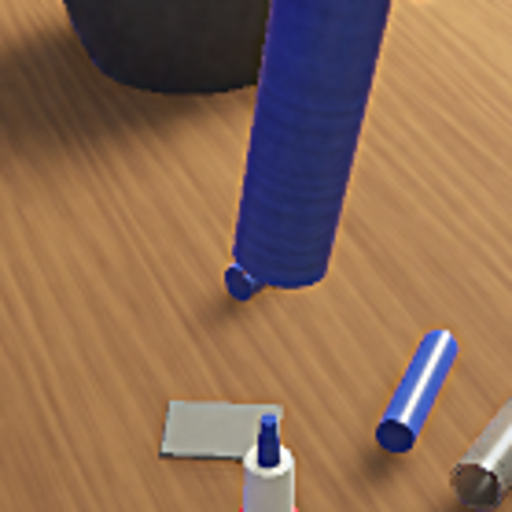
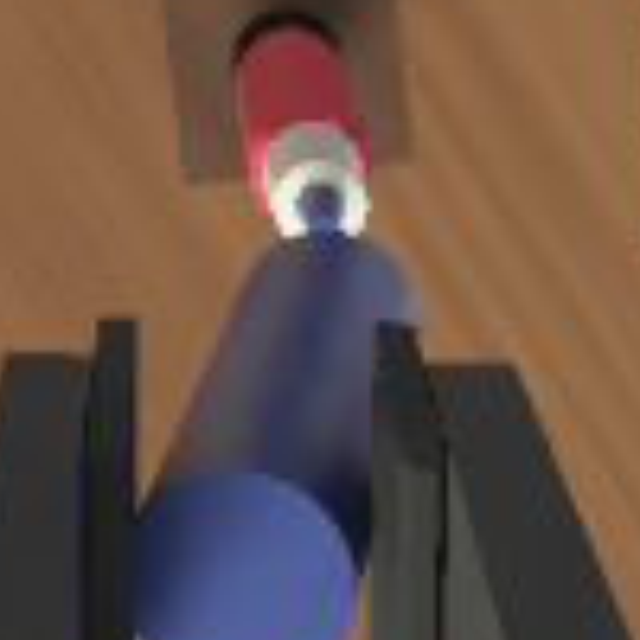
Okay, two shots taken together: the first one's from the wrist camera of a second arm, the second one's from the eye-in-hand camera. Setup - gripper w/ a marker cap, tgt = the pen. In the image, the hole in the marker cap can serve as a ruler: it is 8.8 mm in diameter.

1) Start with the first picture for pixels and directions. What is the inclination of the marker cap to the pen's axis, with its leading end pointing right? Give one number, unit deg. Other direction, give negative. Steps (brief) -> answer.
Leading end at [279, 260]
20 mm back along its center line: [314, 84]
If it were straight, that would be at [283, 81]
The difference has a component of 32.0 px right
At about 9.73 px/mm, that's 32.0 / 9.73 = 3.3 mm
Its tail end leans asin(3.3 / 20) = 9° that way, so its leading end points left
So: -9
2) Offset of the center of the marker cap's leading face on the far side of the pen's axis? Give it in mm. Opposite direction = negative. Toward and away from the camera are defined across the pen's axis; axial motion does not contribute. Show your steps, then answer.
The first picture: leading end at [279, 260], pen at [268, 418]
The second picture: leading end at [329, 317], pen at [326, 232]
Let g be the gap along the axis, d the offset away from the first picture's camera, and s the offset to the right in the first picture
s ≈ 1.2 mm
In the first picture it looks 18.0 mm out along the axis: 0.77 g + 0.64 d = 18.0
In the second picture it looks 5.2 mm out along the axis: 0.26 g + 0.96 d - 0.1 s = 5.2
Solving: g = 24.2 mm, d = -1.0 mm
So: -1.0
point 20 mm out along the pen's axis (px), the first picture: [269, 289]
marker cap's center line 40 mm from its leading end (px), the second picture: [246, 558]
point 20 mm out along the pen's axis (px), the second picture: [345, 312]
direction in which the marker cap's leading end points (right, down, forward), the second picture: [0.18, -0.12, 0.98]
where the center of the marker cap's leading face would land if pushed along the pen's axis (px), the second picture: [308, 218]
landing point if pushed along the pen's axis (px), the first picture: [277, 424]
